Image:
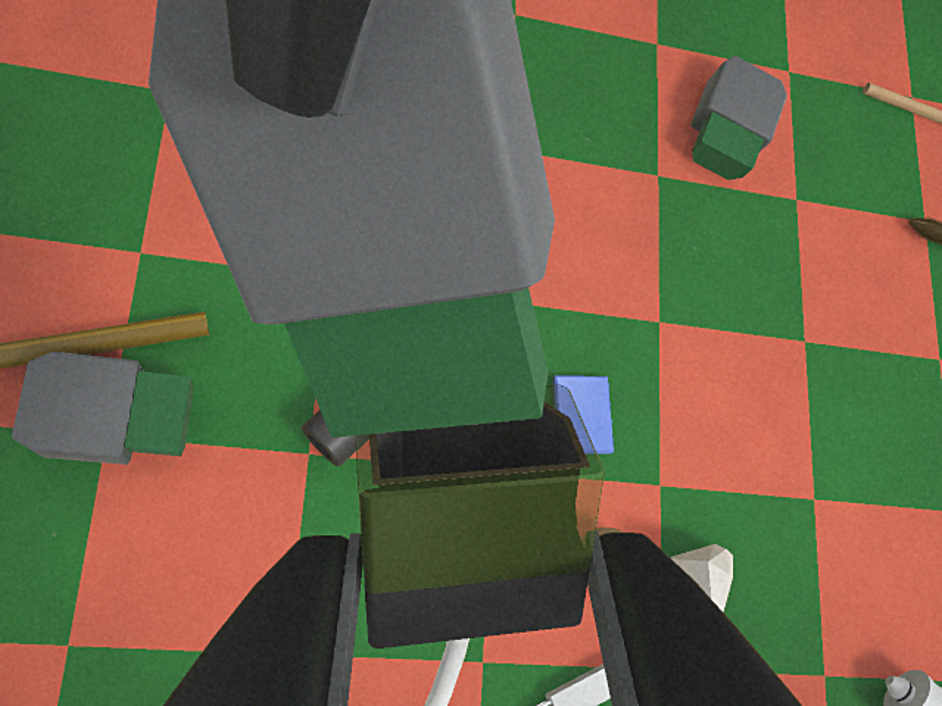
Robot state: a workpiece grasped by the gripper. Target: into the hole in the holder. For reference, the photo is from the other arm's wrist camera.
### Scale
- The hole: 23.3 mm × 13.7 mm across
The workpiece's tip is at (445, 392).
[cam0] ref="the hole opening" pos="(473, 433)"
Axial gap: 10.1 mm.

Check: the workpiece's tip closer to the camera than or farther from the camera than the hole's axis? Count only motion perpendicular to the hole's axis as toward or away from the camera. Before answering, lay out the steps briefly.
Tip at (445, 392), hole at (473, 433)
Gap along the axis ≈ 10.1 mm
Pushed straight in, it lands at (444, 463)
Its miss has a component of 30.0 px closer to the camera
Scale that way ≈ 5.4 px/mm
Offset = 30.0 / 5.4 = 5.6 mm
Final answer: Closer
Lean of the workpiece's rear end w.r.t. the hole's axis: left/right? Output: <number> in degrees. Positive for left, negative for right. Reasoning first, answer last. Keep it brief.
Tip at (445, 392)
30 mm back along its center line: (361, 123)
If it were straight, that would be at (449, 117)
The difference has a component of 88.5 px left
At about 11.24 px/mm, that's 88.5 / 11.24 = 7.9 mm
Its rear end leans asin(7.9 / 30) = 15° that way, so its tip points right
Final answer: 15
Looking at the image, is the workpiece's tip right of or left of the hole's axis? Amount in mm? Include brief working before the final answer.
Tip at (445, 392), hole at (473, 433)
Gap along the axis ≈ 10.1 mm
Pushed straight in, it lands at (444, 463)
Its miss has a component of 28.1 px left
Scale that way ≈ 8.46 px/mm
Offset = 28.1 / 8.46 = 3.3 mm
Final answer: 3.3 mm left
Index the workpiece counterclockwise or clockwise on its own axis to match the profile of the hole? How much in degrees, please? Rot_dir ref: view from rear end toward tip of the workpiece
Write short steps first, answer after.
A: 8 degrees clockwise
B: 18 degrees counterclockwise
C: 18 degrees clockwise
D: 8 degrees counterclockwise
Across its tip, its midline runs from (349, 402) to (547, 381)
Matched to the hole, that would run from (345, 421) to (545, 363)
So it's rolled about 18° clockwise
Final answer: B
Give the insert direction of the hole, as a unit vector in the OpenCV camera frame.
[-0.04, 0.83, 0.55]
